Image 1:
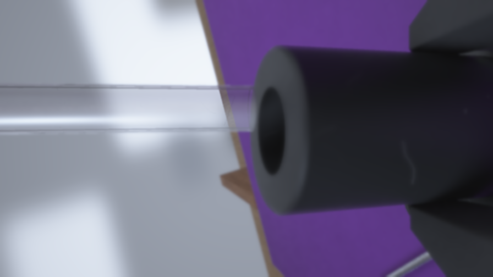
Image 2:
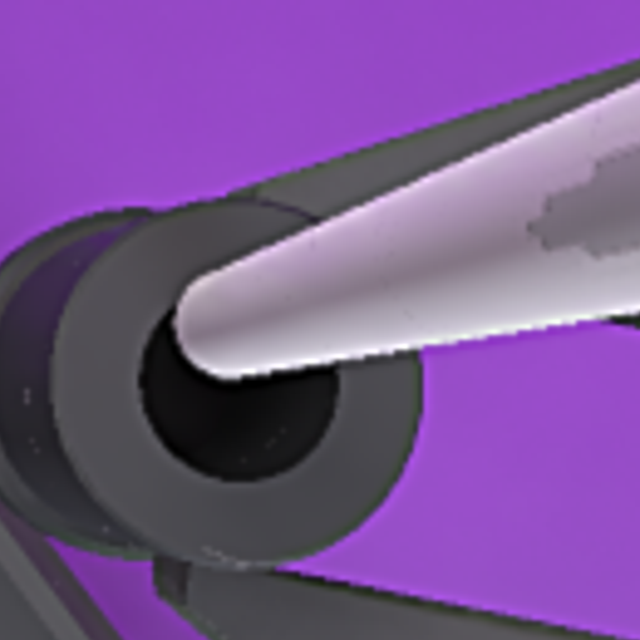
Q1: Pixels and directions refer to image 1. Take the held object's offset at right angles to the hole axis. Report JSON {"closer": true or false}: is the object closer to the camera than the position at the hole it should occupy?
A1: {"closer": false}
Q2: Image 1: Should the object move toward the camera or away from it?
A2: toward
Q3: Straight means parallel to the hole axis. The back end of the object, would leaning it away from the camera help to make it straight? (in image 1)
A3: No
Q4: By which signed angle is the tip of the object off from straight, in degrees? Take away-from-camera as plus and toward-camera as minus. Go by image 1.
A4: -4°
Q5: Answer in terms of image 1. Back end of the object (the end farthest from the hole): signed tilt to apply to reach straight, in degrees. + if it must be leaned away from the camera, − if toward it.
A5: -4°
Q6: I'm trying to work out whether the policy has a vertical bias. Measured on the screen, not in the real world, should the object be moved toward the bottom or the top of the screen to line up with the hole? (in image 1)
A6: Bottom
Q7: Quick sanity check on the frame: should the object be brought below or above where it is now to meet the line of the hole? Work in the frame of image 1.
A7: Below
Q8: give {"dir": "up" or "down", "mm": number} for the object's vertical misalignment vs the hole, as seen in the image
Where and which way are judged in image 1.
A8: {"dir": "up", "mm": 3.0}
